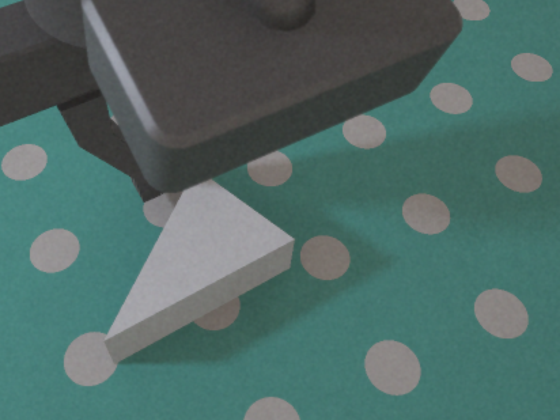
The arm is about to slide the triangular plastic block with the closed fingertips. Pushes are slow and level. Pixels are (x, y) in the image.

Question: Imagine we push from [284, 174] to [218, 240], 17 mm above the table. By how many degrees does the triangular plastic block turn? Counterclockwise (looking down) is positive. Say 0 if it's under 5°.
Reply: 0
